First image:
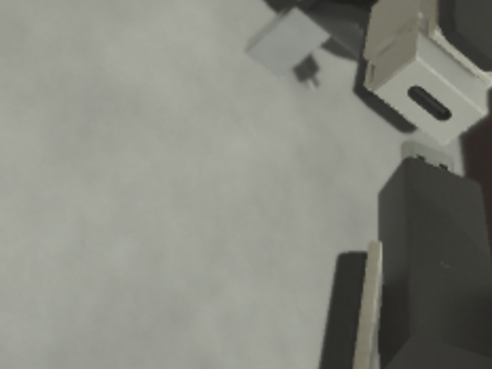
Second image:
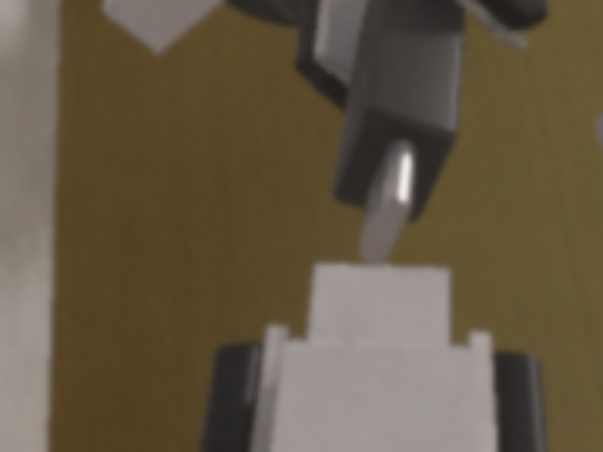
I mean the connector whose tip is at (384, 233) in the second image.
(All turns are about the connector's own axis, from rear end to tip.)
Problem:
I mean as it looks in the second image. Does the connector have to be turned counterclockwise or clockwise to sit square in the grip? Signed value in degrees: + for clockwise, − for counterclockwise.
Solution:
29
